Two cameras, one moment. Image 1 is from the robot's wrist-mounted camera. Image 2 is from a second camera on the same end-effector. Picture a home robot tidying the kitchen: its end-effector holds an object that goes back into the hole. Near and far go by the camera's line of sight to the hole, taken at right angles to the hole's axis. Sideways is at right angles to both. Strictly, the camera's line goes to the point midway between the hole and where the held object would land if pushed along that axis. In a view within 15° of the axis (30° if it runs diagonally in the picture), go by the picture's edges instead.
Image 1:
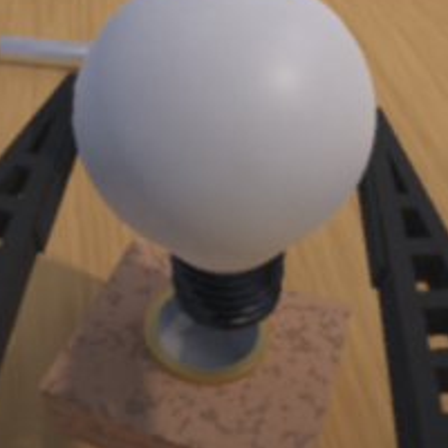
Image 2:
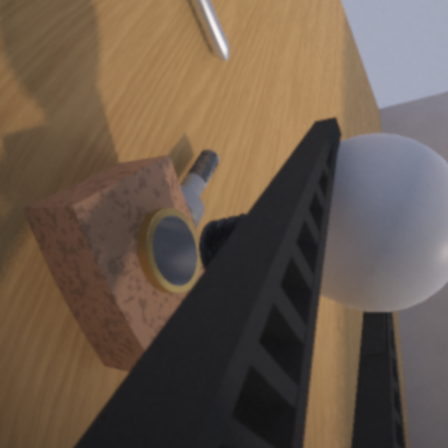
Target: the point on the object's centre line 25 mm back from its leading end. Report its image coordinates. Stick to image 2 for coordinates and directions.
(281, 244)

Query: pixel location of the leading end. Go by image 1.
(227, 290)

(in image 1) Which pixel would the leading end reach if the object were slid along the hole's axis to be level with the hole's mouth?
(222, 325)

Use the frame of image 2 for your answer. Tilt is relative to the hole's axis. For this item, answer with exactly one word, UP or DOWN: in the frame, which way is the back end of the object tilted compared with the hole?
UP

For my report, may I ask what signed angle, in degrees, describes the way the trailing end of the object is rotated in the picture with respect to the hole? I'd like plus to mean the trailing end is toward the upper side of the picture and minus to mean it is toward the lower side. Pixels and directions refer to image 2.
+4°

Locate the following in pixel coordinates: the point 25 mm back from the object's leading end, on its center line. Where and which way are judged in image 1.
(226, 228)

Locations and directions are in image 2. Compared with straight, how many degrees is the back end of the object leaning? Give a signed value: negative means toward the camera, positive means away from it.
-3°

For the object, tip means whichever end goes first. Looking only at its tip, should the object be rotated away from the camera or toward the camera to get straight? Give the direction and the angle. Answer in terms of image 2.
Toward the camera, 3°

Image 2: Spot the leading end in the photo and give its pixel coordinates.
(220, 254)

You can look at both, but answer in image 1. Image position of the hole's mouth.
(207, 326)

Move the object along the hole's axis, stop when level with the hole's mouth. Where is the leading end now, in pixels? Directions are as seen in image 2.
(182, 256)

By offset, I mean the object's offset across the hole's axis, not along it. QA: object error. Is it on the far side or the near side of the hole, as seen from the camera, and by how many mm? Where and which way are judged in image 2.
Far side, 3.2 mm

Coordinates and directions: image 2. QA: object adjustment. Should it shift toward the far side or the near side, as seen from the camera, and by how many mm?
Near side, 3.2 mm

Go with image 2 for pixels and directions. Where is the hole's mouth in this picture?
(176, 250)

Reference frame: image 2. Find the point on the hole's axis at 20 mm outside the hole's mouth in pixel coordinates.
(221, 248)

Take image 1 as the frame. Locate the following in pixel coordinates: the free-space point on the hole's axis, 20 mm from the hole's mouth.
(212, 285)

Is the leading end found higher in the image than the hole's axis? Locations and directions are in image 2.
No

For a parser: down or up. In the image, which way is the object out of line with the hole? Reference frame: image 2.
down

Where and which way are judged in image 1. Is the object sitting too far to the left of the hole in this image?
No

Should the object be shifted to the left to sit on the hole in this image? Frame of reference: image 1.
Yes
